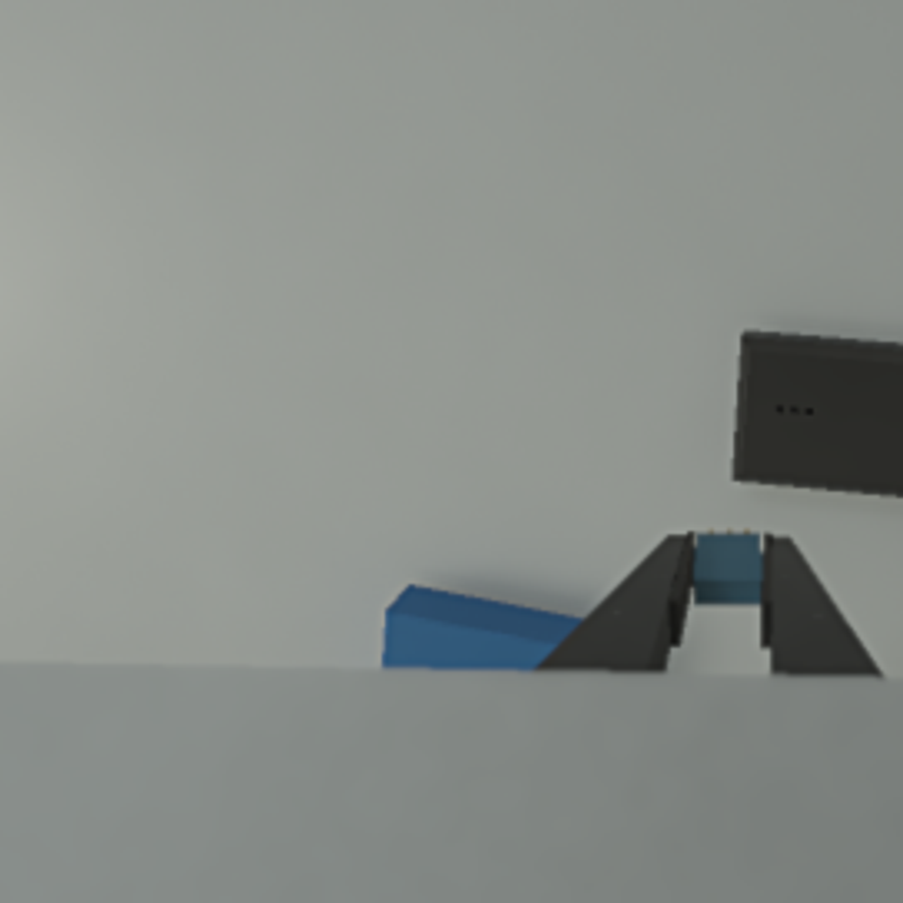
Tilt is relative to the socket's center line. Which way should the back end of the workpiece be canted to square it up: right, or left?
It should be canted left.
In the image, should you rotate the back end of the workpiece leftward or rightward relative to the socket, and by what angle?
Leftward, 5°
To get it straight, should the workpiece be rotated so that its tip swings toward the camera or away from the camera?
Toward the camera
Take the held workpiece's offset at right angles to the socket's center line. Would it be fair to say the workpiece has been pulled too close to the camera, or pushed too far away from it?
pushed
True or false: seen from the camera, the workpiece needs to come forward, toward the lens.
True
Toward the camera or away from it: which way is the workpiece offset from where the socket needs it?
Away
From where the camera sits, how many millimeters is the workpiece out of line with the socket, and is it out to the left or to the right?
4.0 mm, to the left
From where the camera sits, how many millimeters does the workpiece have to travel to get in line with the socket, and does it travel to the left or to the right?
4.0 mm, to the right
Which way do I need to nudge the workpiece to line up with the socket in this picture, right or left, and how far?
Right, 4.0 mm
